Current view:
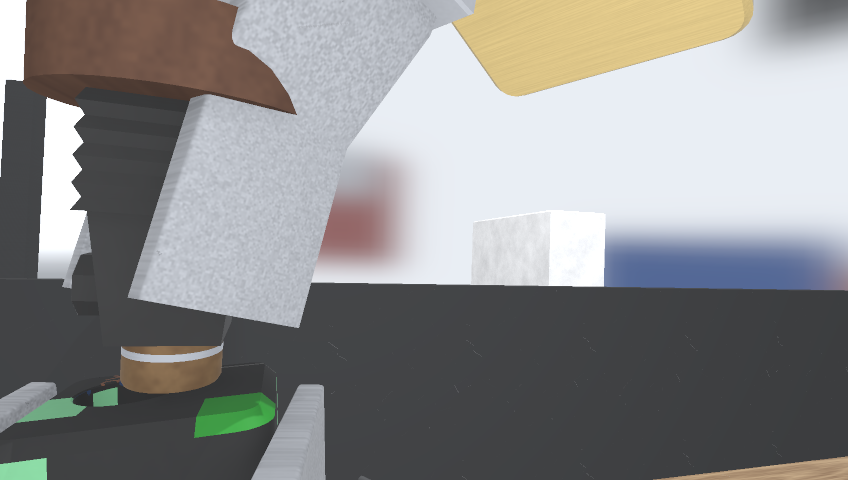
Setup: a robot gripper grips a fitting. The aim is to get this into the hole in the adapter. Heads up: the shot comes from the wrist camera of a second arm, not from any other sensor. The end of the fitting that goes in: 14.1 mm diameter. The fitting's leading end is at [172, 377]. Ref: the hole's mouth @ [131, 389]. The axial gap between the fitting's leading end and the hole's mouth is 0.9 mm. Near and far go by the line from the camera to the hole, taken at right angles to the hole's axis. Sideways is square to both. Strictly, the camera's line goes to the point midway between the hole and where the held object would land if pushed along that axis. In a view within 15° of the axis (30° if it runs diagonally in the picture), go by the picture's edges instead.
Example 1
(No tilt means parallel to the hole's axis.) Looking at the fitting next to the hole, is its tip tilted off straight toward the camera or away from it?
Its tip is tilted off away from the camera.

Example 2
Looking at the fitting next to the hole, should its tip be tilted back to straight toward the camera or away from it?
Its tip should be tilted back toward the camera.

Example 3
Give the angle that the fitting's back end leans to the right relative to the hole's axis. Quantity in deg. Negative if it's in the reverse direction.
4

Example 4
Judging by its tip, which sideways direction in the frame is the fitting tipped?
Left
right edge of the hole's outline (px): [183, 381]
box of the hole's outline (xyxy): [72, 376, 183, 405]
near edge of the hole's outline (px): [129, 402]
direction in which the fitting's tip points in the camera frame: [-0.08, 1.00, 0.05]
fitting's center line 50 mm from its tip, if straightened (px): [162, 61]
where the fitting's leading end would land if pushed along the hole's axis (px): [172, 383]
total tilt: 7°
